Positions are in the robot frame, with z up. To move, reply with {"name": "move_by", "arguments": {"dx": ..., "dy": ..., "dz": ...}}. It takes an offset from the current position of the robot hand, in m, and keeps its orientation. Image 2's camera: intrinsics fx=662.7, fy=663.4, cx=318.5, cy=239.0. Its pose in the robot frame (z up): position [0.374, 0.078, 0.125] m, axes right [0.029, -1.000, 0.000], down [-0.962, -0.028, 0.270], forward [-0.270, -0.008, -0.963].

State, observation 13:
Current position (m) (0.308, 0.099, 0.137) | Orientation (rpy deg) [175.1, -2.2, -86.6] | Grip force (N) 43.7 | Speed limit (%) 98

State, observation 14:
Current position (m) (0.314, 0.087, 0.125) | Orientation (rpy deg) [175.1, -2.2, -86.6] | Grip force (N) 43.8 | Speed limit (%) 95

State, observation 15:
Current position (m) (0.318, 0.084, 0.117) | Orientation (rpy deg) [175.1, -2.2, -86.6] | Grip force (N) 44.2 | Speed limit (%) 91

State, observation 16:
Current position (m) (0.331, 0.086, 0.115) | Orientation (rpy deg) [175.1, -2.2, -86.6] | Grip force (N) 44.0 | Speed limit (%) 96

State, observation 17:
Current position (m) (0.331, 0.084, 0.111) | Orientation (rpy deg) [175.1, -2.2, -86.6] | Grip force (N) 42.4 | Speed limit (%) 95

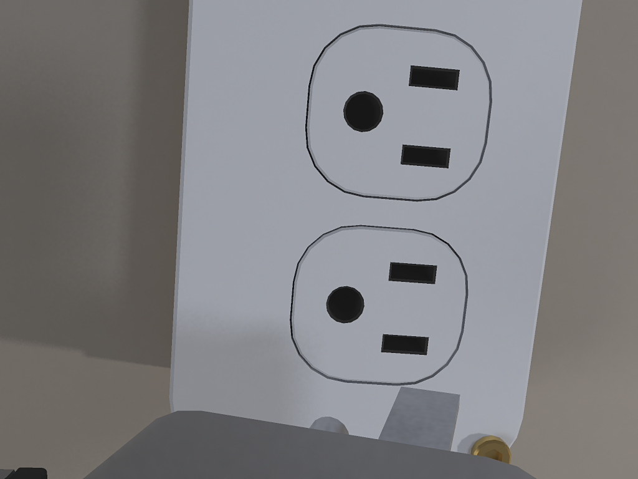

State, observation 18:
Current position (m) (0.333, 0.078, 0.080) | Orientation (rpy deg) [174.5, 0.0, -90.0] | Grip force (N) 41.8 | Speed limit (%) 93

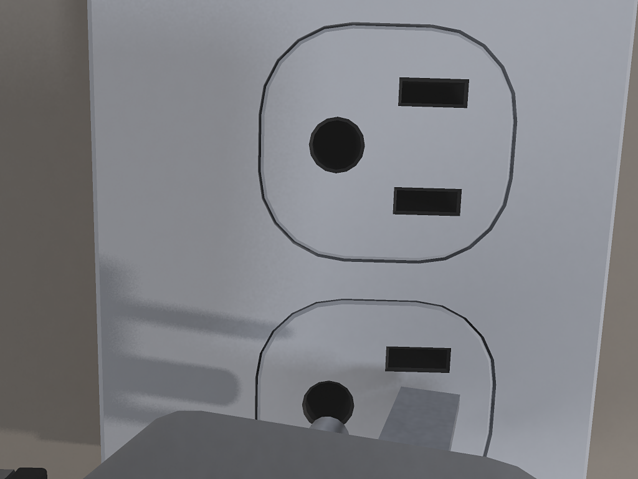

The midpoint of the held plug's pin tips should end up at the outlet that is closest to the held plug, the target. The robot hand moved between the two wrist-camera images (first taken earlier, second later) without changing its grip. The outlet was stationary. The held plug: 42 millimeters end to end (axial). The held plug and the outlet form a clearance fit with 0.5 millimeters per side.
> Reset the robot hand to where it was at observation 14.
{"name": "move_by", "arguments": {"dx": -0.019, "dy": 0.009, "dz": 0.045}}

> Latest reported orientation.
[174.5, 0.0, -90.0]

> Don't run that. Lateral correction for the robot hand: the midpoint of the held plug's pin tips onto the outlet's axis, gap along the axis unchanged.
{"name": "move_by", "arguments": {"dx": 0.000, "dy": 0.000, "dz": 0.000}}

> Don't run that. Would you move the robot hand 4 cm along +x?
{"name": "move_by", "arguments": {"dx": 0.040, "dy": 0.000, "dz": 0.000}}
